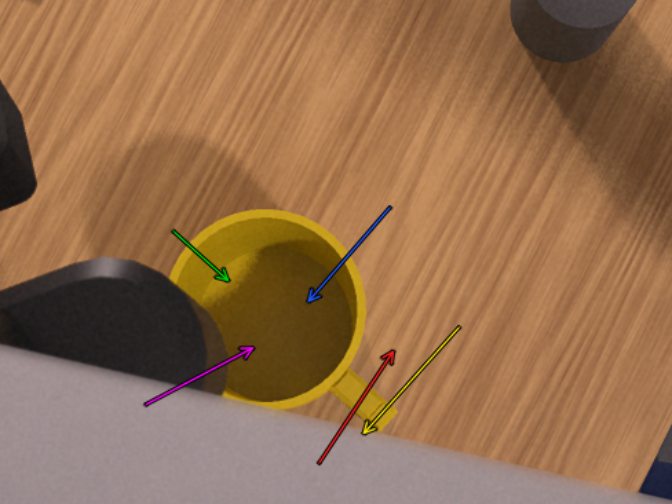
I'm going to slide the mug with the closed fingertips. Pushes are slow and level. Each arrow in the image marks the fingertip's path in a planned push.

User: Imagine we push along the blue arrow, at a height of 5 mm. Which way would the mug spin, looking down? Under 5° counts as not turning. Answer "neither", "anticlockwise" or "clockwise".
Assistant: neither
